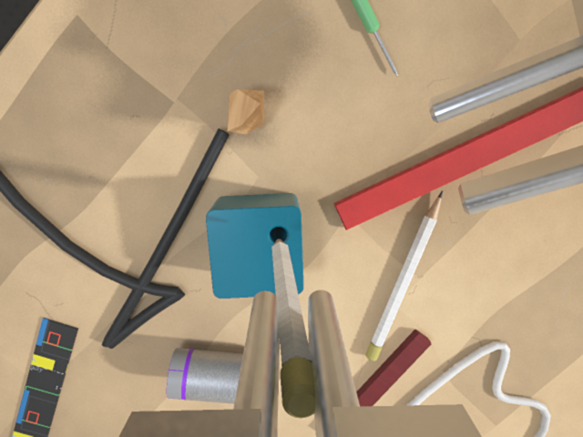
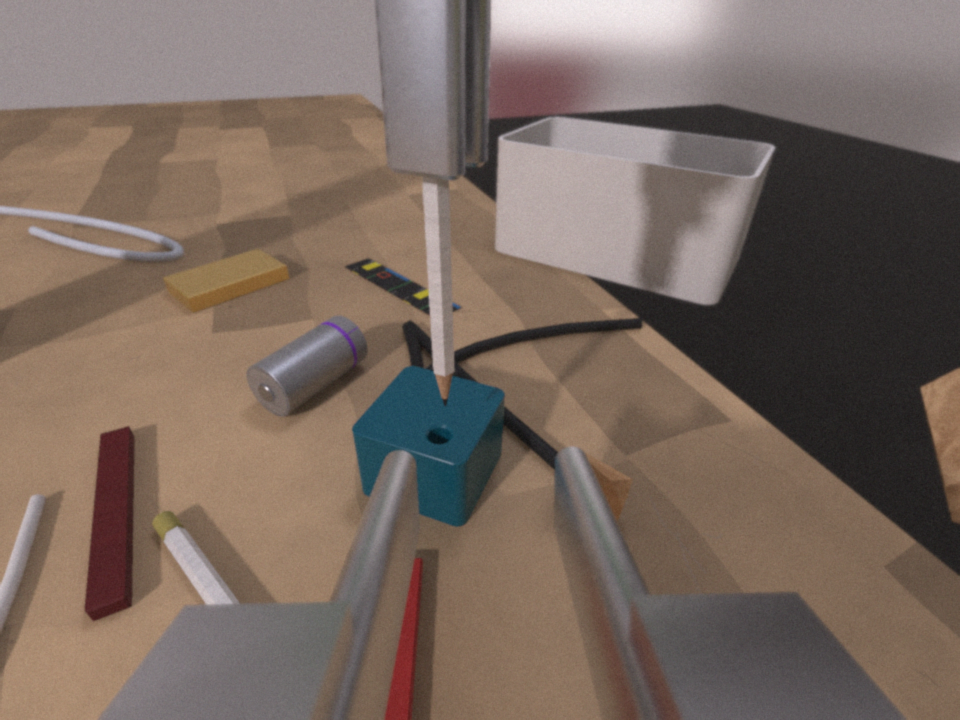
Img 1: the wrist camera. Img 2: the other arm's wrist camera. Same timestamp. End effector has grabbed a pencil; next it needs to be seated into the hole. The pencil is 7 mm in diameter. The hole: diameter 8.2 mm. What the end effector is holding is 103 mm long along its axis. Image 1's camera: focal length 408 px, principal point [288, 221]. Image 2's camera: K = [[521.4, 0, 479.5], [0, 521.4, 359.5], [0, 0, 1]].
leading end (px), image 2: [445, 405]
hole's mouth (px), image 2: [439, 434]
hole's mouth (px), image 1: [278, 235]

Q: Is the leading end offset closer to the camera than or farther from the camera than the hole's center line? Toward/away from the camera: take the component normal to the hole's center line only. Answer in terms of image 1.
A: closer

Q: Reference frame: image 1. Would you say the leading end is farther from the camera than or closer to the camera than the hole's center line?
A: closer
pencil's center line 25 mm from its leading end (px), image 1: [281, 258]
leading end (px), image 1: [278, 239]
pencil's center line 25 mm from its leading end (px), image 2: [442, 342]

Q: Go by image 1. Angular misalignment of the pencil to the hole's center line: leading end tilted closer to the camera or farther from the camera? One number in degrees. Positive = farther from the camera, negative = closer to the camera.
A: 0
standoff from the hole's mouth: 13.8 mm
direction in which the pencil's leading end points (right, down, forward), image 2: [-0.01, 0.79, 0.61]

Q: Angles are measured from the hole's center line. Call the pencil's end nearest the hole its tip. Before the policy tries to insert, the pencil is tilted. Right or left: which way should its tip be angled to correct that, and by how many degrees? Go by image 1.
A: Right, 2 degrees

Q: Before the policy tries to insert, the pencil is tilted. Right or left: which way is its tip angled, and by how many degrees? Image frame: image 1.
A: Left, 2 degrees
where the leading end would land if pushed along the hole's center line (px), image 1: [278, 230]
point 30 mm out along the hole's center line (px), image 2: [436, 362]
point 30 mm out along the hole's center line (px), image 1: [278, 258]
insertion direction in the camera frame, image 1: [-0.03, -0.25, 0.97]
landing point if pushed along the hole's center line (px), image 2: [446, 436]
